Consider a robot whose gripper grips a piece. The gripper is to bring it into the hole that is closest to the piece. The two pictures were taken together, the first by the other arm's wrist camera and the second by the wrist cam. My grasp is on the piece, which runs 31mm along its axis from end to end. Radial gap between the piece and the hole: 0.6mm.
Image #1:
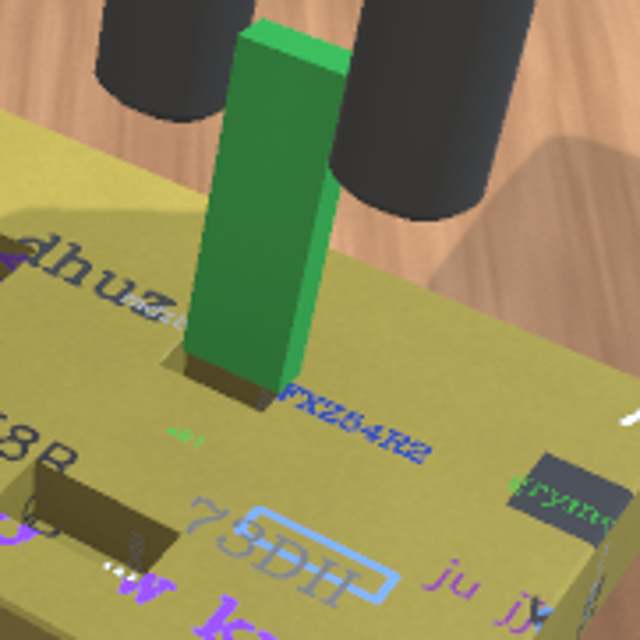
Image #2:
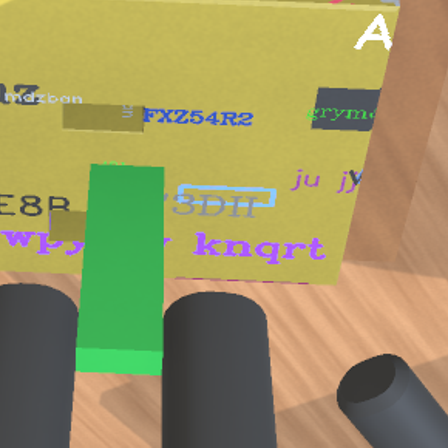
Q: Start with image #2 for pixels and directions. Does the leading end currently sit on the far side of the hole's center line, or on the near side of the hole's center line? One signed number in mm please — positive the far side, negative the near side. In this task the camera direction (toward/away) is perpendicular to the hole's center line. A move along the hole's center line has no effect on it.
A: 4
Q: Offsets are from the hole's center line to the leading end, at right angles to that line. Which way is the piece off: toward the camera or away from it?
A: Away from the camera, 4 mm.
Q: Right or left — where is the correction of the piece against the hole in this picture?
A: Left
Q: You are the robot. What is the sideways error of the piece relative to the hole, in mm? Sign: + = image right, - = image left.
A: +4 mm
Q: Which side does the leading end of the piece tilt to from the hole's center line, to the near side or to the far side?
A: Far side
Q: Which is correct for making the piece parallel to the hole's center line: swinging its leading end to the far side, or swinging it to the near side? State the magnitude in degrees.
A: Near side, 8 deg
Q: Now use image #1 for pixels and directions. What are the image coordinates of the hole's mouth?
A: (224, 371)
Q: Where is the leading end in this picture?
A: (240, 361)
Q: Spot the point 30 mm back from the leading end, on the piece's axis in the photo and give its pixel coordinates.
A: (300, 62)
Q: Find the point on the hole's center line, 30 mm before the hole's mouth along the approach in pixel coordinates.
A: (254, 108)
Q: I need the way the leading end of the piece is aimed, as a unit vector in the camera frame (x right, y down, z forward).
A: [-0.05, 0.80, 0.59]
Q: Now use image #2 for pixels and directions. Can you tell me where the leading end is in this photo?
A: (126, 176)
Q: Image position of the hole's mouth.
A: (102, 118)
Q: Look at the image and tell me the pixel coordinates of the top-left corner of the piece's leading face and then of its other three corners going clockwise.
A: (90, 163), (164, 167), (162, 189), (90, 186)
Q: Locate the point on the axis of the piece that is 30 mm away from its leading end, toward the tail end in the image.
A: (119, 351)
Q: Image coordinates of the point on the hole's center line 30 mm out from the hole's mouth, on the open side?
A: (90, 304)
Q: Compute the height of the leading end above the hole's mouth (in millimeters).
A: 6 mm
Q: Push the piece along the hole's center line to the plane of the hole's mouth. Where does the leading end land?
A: (128, 141)
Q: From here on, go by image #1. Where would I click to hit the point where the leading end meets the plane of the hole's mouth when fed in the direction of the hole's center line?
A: (234, 413)
